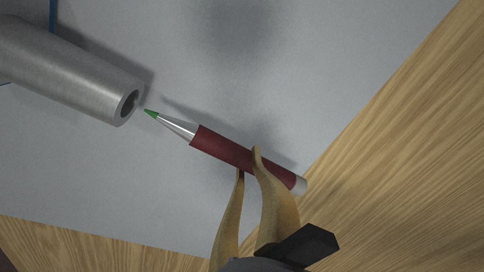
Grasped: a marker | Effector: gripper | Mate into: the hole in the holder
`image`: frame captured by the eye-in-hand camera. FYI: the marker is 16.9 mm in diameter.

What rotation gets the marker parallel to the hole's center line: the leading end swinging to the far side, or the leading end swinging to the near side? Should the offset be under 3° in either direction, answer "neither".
neither
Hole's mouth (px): (130, 103)
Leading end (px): (144, 109)
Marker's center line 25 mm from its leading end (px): (180, 127)
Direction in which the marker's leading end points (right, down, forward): [-0.84, -0.46, -0.30]
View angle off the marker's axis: 78.6°
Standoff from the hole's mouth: 8.7 mm
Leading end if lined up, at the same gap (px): (143, 110)
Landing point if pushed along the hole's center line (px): (130, 103)
